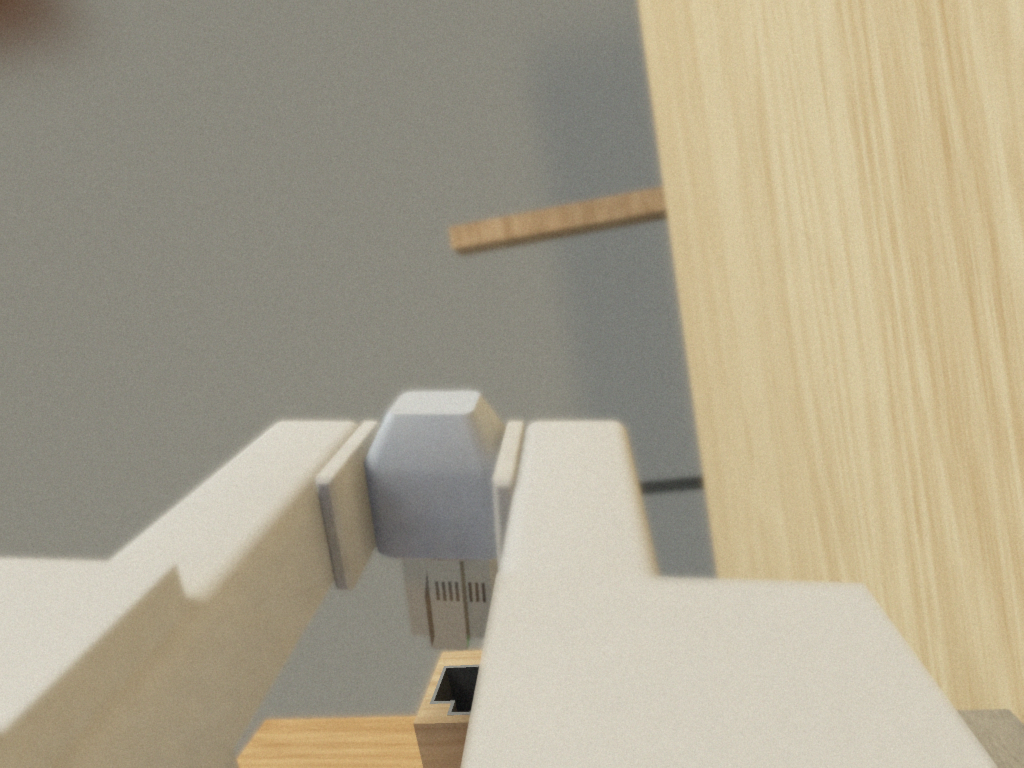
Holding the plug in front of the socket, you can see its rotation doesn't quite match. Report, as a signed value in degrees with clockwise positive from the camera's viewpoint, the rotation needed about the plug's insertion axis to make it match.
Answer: +2 degrees
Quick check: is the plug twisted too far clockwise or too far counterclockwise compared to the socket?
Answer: counterclockwise
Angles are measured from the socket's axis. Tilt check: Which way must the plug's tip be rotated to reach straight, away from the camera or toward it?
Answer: The tip must be rotated 11° toward the camera.
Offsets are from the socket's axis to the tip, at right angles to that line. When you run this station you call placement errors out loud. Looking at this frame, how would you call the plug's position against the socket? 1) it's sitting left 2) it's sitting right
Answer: 1
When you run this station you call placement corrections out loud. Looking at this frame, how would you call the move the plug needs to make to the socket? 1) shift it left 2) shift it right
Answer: 2
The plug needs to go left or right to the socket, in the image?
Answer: Right
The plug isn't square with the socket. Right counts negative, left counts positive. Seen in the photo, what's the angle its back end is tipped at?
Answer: -4°
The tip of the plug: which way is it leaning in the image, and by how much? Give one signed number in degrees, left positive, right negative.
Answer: 4°
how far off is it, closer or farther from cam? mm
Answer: closer, 3.2 mm
